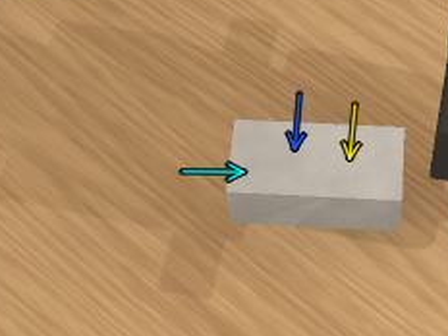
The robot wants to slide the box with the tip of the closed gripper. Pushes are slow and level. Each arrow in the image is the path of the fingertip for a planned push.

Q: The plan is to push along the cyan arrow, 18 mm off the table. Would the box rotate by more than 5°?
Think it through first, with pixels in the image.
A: The push goes from (182, 171) to (243, 172).
In the image, it goes mostly right.
The center of mass is at (317, 175).
The push's line passes through the center of mass.
Pushing right, through the center of mass, slides it with almost no turn.
Answer: No.
